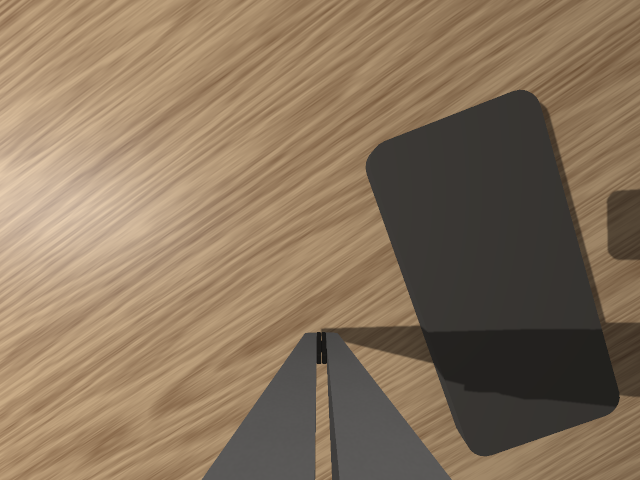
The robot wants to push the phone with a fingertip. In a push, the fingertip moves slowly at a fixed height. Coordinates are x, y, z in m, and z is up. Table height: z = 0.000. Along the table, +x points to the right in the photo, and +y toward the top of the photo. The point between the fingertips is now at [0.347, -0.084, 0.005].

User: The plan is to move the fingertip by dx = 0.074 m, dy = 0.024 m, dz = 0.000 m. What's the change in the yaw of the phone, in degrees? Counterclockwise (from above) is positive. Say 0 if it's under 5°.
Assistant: 0

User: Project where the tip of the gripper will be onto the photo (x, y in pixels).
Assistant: [474, 288]
